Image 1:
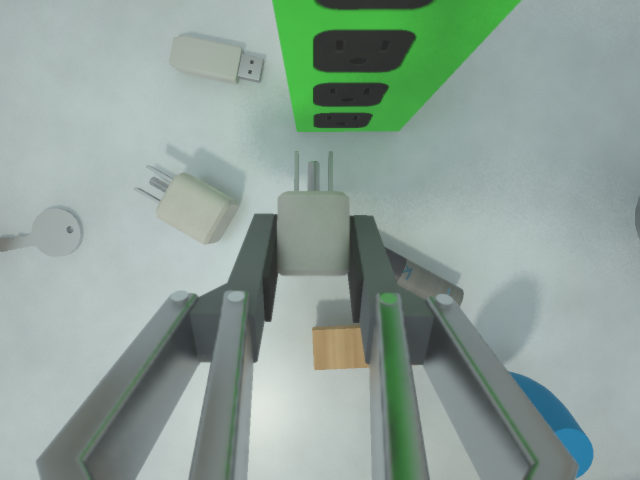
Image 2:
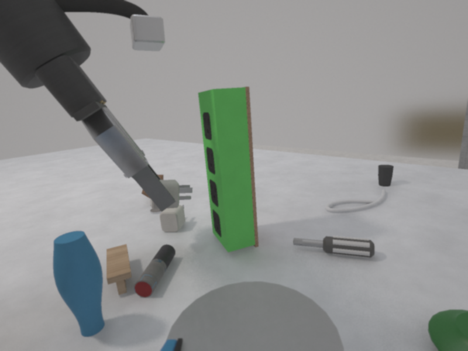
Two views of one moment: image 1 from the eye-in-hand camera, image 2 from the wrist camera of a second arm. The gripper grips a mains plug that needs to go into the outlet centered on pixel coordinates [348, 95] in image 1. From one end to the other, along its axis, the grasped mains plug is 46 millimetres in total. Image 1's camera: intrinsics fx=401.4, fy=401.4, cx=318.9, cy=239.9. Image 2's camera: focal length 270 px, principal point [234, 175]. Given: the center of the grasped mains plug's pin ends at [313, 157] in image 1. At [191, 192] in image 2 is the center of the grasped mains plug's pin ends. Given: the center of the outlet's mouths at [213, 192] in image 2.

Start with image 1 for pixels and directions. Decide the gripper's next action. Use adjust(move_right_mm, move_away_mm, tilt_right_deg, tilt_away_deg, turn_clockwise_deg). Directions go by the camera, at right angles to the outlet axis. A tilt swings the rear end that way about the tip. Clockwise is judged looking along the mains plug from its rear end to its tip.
adjust(13.9, 1.5, 0, 9, 0)
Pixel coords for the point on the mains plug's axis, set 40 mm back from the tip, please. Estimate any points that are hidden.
[313, 260]
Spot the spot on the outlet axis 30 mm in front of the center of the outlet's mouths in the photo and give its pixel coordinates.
[349, 173]
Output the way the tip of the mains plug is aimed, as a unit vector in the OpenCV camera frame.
[0.00, -0.99, 0.10]
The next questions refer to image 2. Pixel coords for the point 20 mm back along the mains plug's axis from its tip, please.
[174, 193]
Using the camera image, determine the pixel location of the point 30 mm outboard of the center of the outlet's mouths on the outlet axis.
[188, 197]
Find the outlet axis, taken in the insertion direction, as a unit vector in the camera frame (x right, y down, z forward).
[0.92, -0.17, 0.35]
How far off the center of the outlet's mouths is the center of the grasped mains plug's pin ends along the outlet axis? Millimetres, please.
24.0 mm
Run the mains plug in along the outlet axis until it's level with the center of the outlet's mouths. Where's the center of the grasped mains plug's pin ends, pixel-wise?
[210, 189]
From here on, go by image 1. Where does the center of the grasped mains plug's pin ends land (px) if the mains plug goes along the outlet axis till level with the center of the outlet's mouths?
[313, 95]
